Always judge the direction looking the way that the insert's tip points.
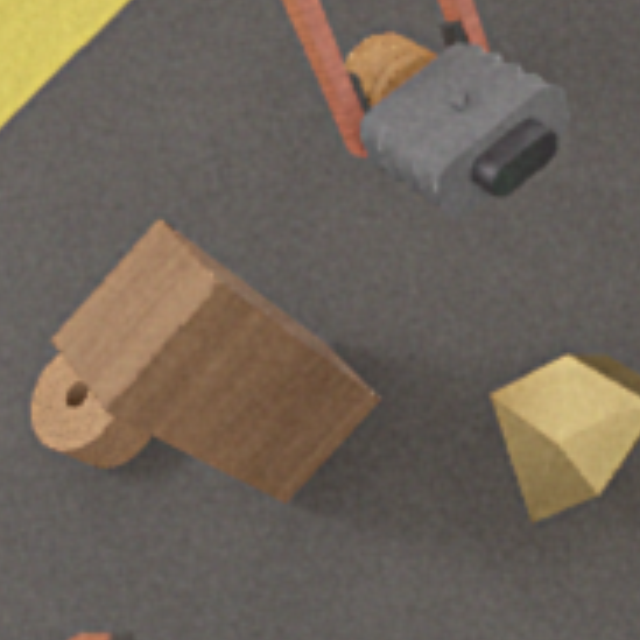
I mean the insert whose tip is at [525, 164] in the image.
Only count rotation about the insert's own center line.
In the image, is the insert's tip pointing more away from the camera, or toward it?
Toward

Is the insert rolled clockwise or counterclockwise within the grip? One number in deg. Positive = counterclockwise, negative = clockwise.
-10

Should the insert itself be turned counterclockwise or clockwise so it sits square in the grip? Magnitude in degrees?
Counterclockwise, 10°
